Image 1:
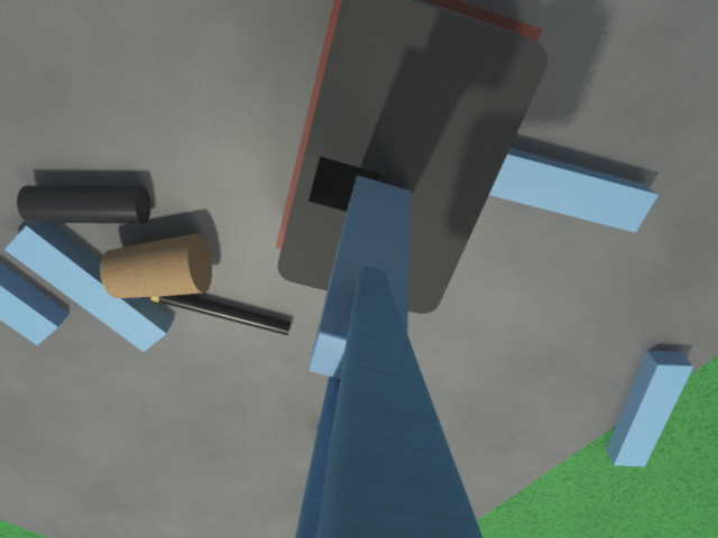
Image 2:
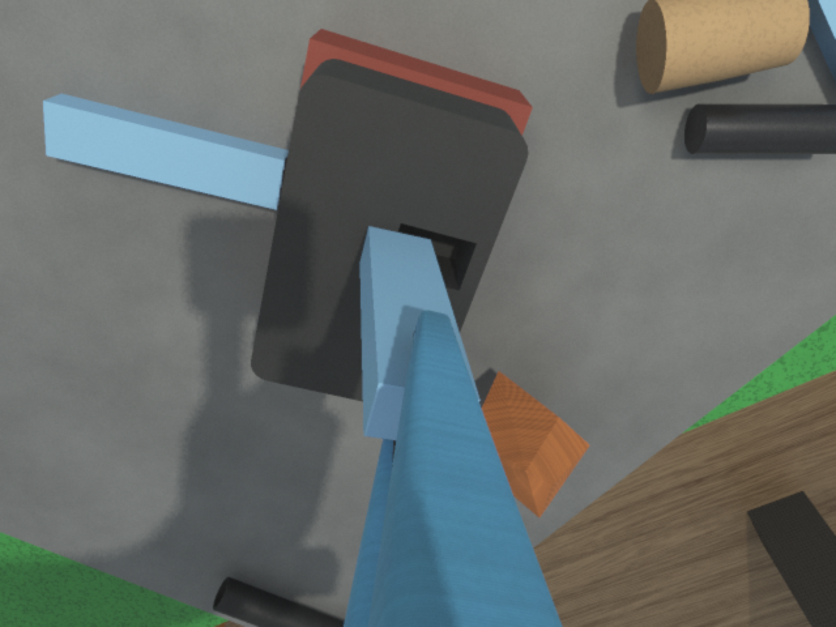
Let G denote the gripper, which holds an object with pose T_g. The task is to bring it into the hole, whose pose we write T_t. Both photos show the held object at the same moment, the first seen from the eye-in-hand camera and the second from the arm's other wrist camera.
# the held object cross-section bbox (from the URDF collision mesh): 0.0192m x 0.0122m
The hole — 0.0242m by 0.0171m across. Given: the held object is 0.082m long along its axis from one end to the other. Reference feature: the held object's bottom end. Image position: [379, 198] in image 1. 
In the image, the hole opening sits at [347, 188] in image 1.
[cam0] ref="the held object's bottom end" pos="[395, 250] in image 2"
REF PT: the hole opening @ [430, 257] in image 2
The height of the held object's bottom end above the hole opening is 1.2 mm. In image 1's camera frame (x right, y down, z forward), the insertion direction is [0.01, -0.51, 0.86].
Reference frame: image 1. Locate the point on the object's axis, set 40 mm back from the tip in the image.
[370, 259]
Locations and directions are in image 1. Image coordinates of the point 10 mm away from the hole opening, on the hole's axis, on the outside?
[346, 200]
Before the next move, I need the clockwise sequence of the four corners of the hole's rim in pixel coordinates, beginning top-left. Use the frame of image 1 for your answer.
[319, 156], [388, 175], [373, 219], [308, 201]
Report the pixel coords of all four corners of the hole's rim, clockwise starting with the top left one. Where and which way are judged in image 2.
[400, 223], [476, 243], [459, 290], [386, 272]
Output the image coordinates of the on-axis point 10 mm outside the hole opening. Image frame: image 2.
[431, 272]
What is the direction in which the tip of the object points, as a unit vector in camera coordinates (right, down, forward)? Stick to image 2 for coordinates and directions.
[-0.09, -0.47, 0.88]
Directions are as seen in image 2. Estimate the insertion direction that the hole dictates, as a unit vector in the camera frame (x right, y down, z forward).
[-0.01, -0.52, 0.86]
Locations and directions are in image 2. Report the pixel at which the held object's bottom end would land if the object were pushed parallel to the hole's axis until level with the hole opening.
[395, 249]
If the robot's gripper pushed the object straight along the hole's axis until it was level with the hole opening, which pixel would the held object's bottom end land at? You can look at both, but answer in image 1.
[379, 196]
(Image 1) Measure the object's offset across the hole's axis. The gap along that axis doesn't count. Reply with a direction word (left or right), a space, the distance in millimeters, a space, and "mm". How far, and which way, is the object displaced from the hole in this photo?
right 11 mm
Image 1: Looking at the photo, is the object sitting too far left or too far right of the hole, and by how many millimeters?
Too far right, 11 mm
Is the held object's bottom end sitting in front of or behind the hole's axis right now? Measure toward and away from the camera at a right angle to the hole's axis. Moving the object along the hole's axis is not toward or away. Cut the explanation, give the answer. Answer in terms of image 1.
behind
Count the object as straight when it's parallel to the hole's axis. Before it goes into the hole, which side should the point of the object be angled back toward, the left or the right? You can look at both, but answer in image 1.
It should be angled back toward the left.
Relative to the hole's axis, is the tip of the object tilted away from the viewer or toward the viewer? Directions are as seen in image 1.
toward
